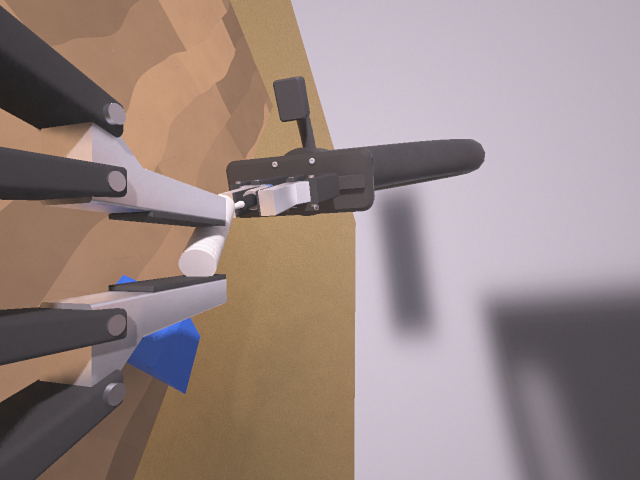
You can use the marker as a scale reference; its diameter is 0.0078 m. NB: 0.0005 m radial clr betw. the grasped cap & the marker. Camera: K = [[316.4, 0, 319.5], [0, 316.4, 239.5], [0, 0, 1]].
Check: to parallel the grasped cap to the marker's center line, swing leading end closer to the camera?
Yes
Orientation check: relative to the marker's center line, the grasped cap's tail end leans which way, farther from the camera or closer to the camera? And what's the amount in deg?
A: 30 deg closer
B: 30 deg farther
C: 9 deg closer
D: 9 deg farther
C
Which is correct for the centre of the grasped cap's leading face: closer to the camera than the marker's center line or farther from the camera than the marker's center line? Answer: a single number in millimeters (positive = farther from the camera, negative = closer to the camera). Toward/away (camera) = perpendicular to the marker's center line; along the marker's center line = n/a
-0.8
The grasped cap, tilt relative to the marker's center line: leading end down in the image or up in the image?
Up
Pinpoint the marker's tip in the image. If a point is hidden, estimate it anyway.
(232, 207)
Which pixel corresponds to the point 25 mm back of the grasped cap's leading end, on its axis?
(212, 230)
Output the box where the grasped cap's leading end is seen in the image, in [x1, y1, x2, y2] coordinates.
[208, 194, 235, 218]
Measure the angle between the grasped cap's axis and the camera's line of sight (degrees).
26
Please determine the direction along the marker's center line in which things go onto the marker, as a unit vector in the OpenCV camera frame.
[0.16, -0.26, 0.95]
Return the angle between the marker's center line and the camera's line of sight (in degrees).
26
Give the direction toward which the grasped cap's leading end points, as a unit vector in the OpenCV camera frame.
[-0.10, -0.49, 0.87]
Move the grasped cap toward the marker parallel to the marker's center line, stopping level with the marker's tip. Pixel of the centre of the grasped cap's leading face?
(232, 202)
